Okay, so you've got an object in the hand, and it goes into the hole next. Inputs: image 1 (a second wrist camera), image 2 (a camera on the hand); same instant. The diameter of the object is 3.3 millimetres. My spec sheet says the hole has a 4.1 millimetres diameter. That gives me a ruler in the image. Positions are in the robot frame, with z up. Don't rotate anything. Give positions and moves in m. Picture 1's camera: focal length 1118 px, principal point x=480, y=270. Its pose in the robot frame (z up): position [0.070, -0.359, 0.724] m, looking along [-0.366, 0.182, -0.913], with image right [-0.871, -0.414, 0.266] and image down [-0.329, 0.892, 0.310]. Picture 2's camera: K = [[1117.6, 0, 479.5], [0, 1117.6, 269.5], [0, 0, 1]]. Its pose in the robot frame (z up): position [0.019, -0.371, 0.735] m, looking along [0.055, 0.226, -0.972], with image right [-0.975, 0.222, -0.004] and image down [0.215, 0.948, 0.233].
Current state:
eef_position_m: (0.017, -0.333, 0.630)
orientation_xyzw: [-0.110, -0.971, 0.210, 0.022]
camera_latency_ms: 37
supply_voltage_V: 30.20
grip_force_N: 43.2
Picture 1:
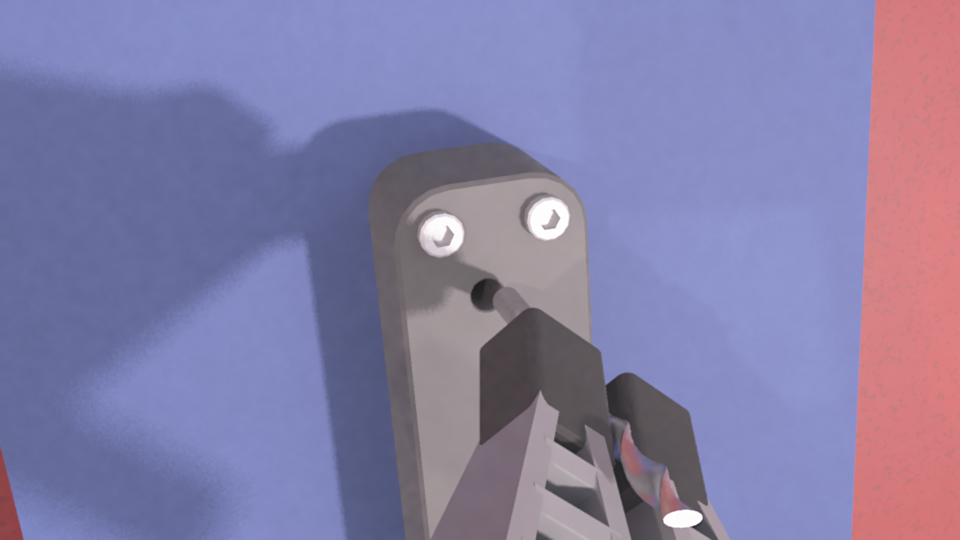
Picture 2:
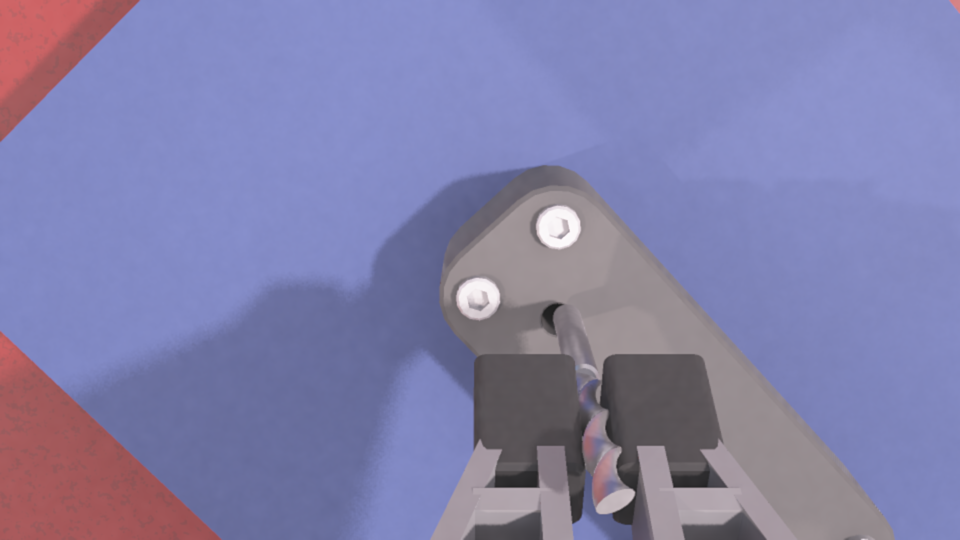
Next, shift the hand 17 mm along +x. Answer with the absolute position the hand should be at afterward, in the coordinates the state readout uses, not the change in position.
(0.034, -0.333, 0.630)

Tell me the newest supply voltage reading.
30.20 V
